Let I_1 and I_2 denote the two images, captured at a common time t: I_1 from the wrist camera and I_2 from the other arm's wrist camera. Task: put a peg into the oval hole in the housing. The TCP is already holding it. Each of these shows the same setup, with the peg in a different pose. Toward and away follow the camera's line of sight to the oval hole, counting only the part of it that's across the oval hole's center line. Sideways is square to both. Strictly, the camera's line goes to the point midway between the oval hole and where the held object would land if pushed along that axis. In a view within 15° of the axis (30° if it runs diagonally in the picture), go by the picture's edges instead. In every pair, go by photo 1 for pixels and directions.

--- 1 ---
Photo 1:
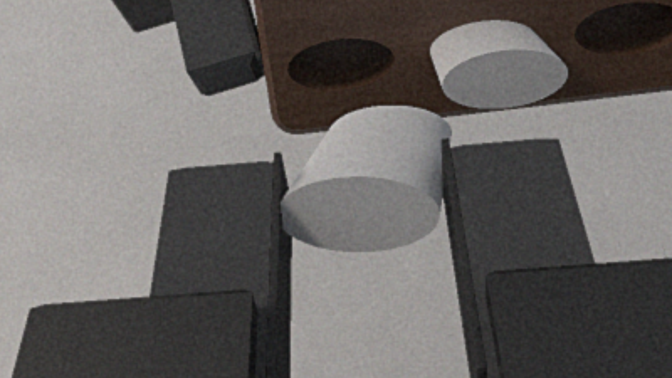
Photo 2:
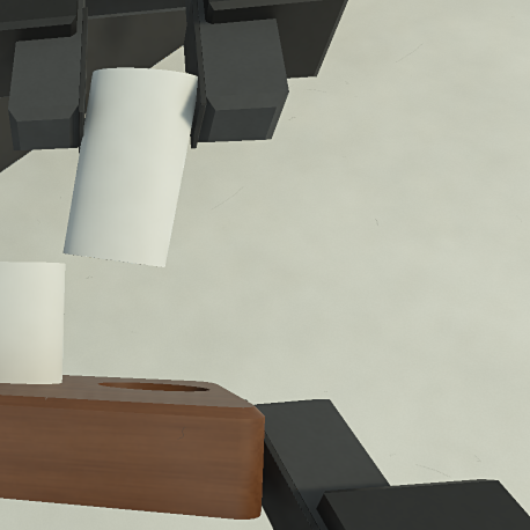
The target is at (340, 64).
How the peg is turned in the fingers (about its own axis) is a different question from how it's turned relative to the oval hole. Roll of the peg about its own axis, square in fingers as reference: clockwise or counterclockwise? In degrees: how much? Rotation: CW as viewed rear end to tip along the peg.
Clockwise, 1°

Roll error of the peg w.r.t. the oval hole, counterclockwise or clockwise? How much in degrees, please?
Clockwise, 3°

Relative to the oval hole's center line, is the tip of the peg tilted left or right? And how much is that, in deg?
Right, 8°

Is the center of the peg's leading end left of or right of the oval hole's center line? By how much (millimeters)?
Right, 7.7 mm

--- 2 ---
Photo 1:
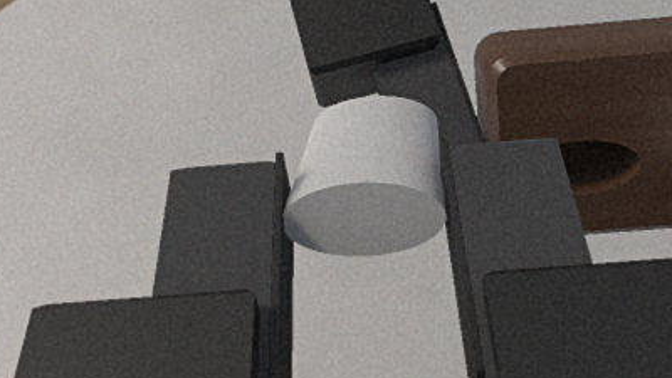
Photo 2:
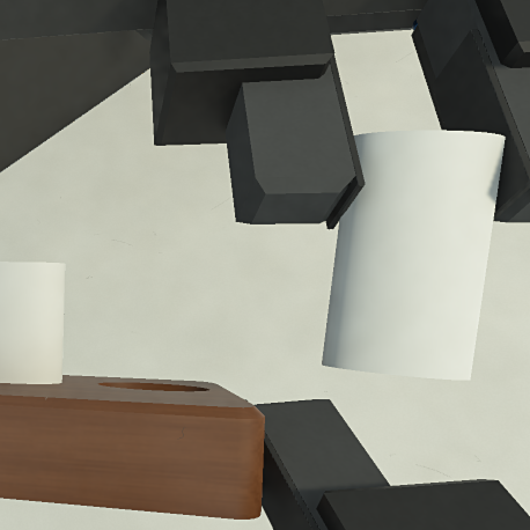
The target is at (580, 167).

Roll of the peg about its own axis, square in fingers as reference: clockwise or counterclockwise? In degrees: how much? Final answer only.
0°

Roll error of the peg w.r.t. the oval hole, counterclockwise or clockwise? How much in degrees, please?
0°

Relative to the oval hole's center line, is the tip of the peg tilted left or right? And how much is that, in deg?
Right, 3°

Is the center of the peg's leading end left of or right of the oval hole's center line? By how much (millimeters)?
Left, 27.2 mm

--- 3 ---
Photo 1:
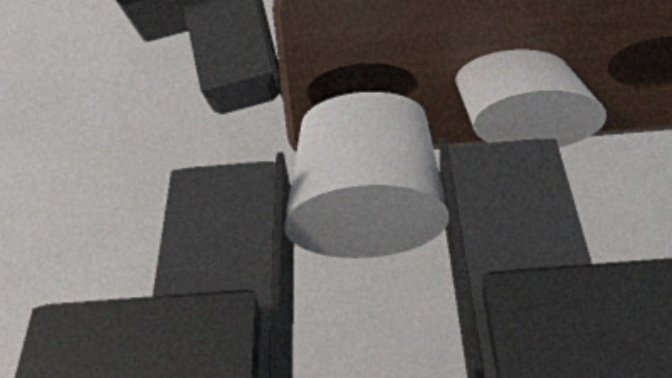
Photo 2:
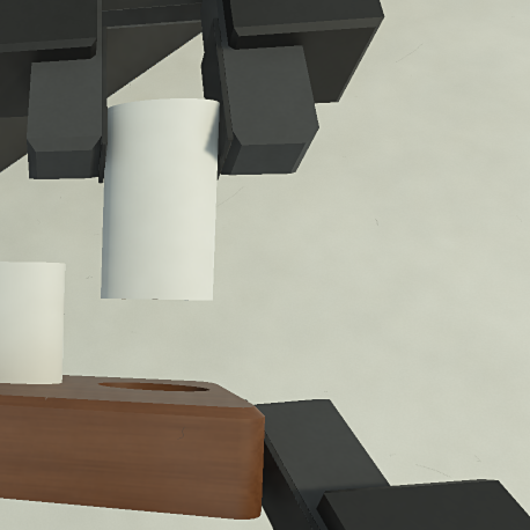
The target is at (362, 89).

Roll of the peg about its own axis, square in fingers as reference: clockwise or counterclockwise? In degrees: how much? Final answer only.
0°

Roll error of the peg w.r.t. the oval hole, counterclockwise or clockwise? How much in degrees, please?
0°

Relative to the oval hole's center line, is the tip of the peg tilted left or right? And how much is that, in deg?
0°

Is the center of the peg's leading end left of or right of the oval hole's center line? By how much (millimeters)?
0.0 mm

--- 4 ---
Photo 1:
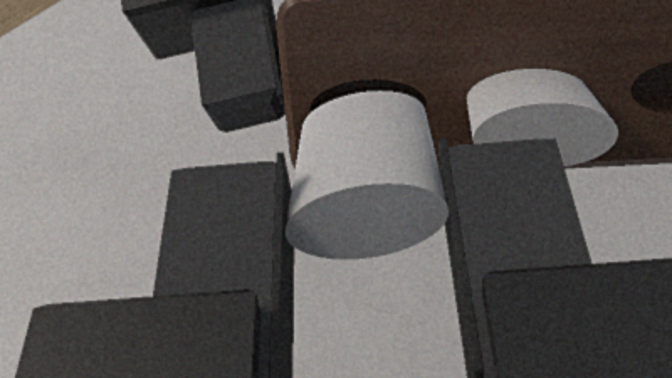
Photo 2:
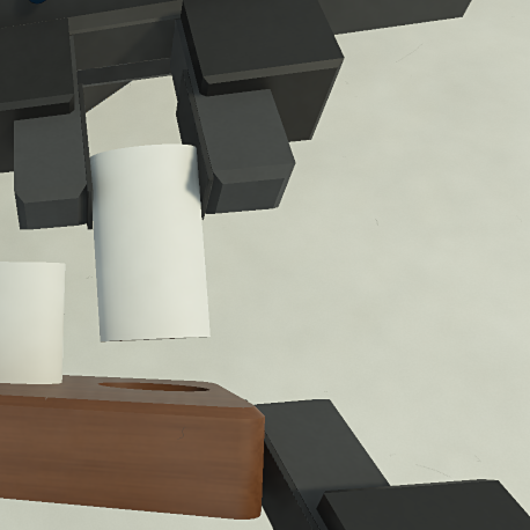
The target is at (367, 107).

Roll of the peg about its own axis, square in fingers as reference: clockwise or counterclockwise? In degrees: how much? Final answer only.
Counterclockwise, 5°

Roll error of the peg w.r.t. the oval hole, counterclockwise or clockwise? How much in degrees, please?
Counterclockwise, 5°

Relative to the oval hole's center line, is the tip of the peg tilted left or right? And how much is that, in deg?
Left, 5°

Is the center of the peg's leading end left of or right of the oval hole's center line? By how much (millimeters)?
0.0 mm

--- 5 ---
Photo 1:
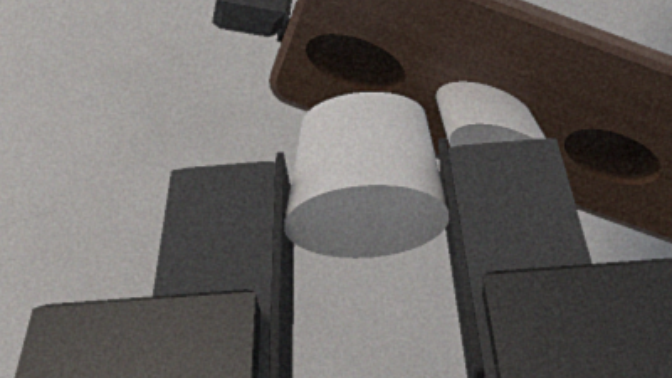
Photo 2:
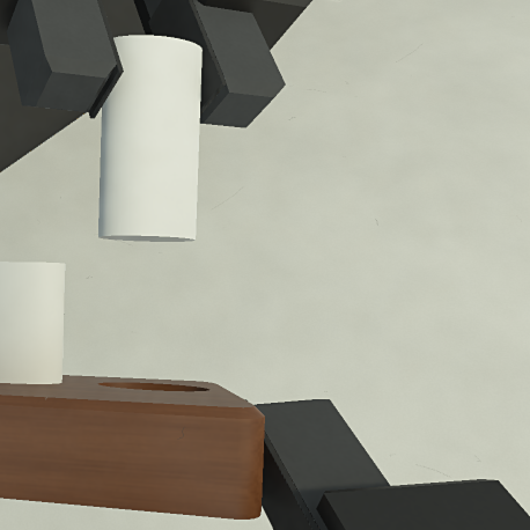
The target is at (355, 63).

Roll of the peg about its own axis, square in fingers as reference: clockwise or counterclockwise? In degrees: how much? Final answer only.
0°

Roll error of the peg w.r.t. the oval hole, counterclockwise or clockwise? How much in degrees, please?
Counterclockwise, 26°

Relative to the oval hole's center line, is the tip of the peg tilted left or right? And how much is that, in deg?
0°

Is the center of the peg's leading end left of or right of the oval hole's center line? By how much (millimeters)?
Right, 1.1 mm
